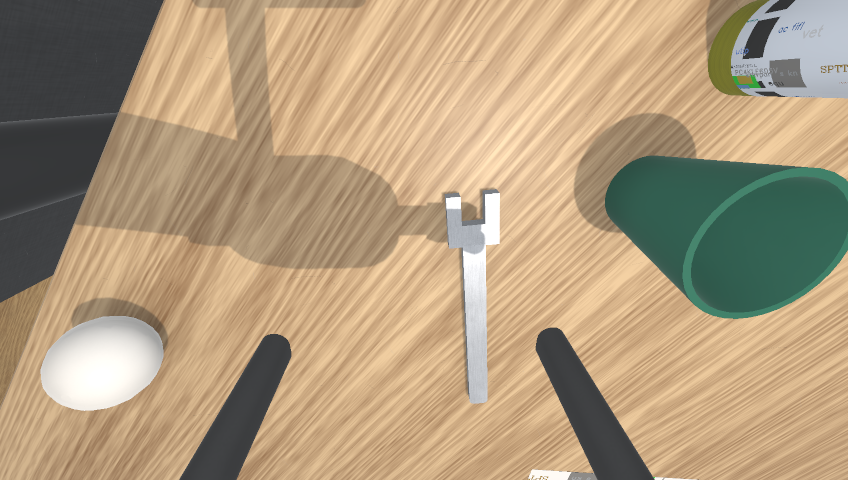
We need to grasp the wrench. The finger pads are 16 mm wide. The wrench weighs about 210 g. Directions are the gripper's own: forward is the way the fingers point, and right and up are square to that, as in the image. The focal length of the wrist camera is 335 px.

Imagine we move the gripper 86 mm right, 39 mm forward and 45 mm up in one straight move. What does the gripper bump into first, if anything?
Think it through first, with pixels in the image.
Path of the gripper's tip: (414, 343) to (591, 210)
Height above the table: 93 mm to 54 mm
After 64 mm, a finger hits the cup at (684, 265).
Answer: The cup

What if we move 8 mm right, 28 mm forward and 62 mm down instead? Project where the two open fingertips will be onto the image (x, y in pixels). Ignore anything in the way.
(339, 395) and (518, 390)

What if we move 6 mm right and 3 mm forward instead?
(308, 341) and (547, 335)

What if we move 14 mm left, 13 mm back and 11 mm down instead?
(248, 392) and (507, 384)
